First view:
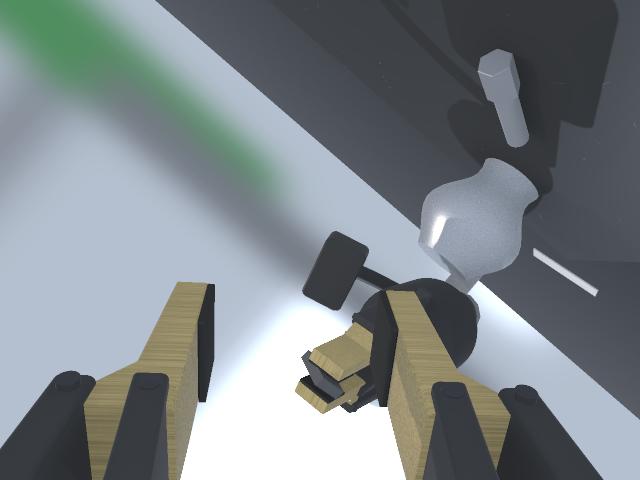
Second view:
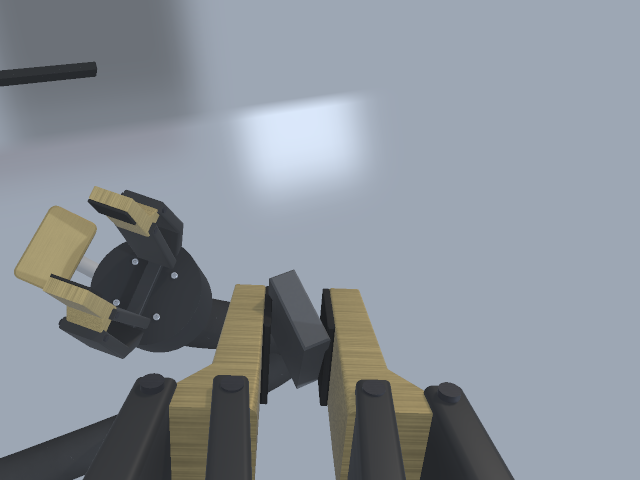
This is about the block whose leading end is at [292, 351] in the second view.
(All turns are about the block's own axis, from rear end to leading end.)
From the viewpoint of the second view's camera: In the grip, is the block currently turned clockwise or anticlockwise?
Anticlockwise
